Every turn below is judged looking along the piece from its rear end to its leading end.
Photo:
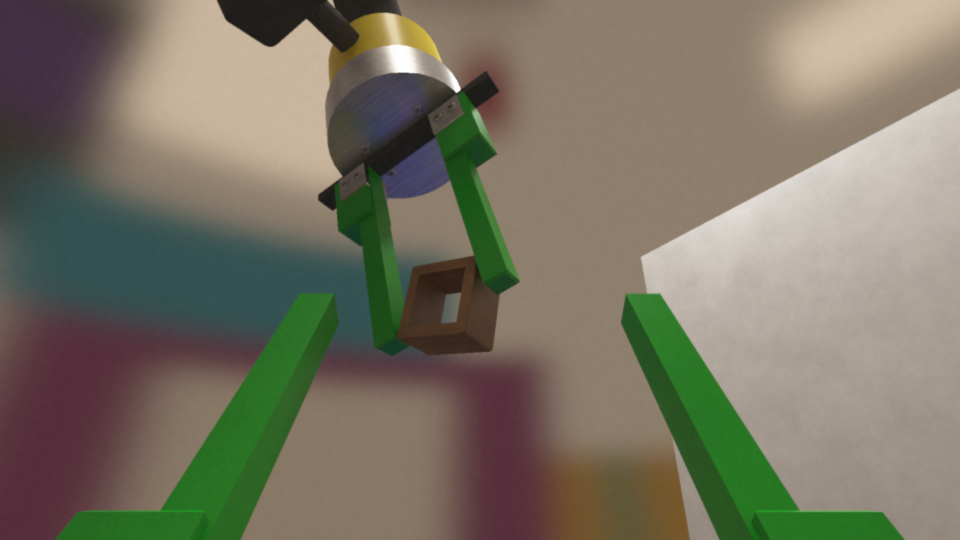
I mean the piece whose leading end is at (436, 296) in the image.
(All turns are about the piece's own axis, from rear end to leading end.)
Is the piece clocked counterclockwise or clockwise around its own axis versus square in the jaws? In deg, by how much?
Counterclockwise, 25°
